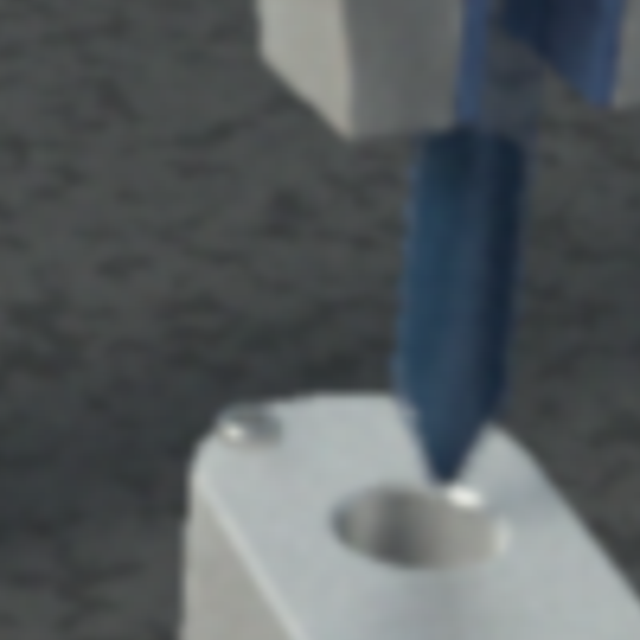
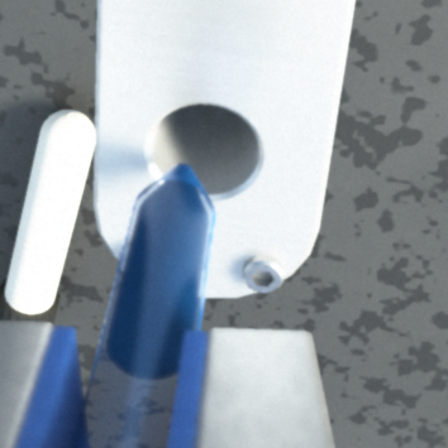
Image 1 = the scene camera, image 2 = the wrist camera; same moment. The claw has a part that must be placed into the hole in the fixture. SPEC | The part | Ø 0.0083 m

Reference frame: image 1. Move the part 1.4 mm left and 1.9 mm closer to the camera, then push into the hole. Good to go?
Yes. It's already straight, so go ahead.
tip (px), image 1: (443, 490)
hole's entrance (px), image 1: (419, 525)
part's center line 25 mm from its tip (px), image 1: (472, 164)
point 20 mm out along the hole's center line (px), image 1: (442, 267)
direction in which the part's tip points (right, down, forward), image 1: [-0.04, 0.90, 0.43]
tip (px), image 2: (182, 171)
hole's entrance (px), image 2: (204, 153)
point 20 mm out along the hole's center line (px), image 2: (183, 277)
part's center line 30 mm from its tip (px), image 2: (141, 384)
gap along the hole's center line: 1.9 mm
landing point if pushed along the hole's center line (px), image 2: (184, 160)
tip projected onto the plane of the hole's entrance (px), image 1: (440, 514)

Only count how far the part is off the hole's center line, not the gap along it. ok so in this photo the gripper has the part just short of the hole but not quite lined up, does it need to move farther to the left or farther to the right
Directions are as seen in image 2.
farther to the right

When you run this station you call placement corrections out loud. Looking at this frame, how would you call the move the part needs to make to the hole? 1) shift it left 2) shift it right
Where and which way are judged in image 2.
2
